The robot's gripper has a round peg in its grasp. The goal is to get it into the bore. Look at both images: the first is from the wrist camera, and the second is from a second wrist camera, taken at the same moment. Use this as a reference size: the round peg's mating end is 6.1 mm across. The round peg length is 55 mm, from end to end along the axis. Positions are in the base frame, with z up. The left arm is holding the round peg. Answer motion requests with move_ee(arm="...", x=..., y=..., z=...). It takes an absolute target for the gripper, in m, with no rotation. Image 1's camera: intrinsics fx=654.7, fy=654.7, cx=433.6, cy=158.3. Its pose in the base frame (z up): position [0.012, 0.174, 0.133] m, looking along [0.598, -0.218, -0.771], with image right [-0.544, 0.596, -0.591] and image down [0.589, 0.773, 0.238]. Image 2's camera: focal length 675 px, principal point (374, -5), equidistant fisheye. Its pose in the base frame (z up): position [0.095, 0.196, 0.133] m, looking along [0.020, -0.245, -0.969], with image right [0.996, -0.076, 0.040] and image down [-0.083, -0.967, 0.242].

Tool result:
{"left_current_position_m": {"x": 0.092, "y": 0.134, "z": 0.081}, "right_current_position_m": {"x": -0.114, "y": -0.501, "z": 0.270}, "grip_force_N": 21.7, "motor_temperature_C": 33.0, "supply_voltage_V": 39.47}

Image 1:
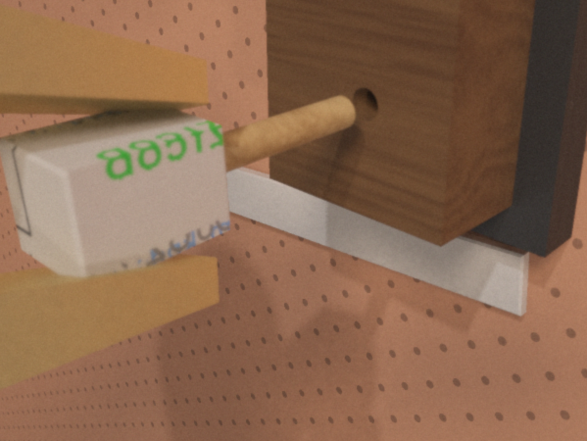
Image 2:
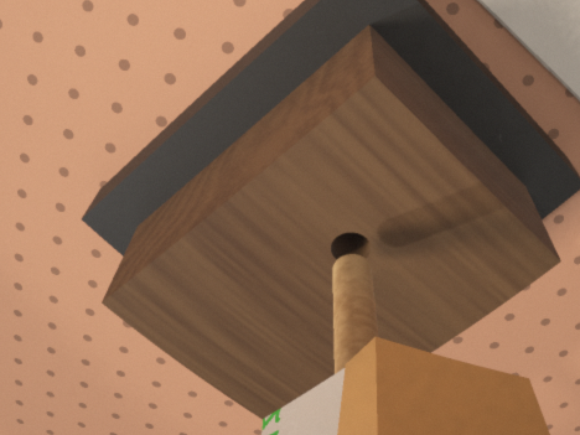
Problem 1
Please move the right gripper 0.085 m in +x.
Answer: move_ee(arm="right", x=-0.029, y=-0.501, z=0.270)
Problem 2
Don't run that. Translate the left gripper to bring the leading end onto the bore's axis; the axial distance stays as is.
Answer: move_ee(arm="left", x=0.092, y=0.134, z=0.081)
